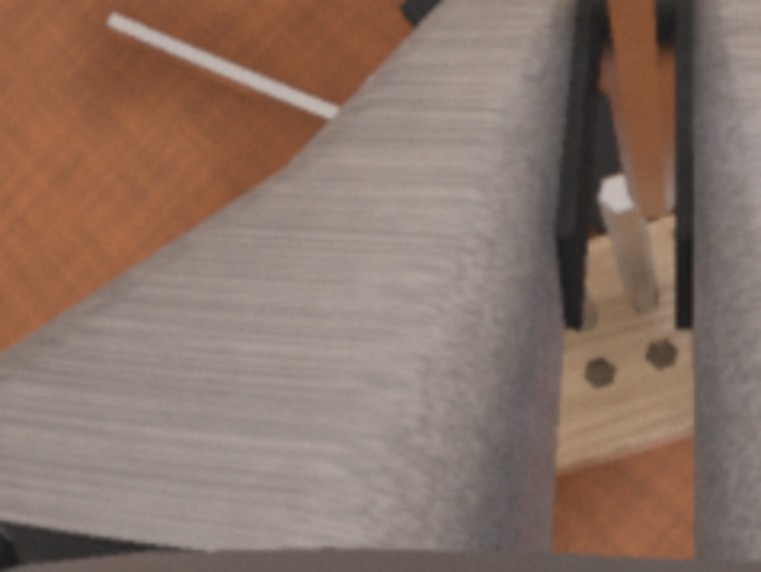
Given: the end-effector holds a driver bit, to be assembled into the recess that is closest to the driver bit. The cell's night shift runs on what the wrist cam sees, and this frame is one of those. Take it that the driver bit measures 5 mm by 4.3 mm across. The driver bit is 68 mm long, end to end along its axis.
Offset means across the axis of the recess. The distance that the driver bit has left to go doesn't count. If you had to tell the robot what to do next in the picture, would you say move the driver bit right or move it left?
I'd say move it left.
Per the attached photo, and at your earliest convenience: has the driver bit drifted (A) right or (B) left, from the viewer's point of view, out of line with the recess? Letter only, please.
A
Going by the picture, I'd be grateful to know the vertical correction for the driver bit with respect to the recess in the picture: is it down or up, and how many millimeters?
Down, 3.0 mm
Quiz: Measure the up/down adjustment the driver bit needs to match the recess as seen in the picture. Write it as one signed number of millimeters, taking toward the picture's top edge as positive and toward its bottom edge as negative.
-3.0 mm
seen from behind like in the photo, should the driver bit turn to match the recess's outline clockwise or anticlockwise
anticlockwise
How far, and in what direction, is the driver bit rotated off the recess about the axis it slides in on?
18 degrees clockwise
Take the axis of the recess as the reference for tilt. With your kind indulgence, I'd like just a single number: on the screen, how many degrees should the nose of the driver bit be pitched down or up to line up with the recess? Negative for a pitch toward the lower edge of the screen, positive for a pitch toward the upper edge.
-2°
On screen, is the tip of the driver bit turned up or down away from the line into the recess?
up
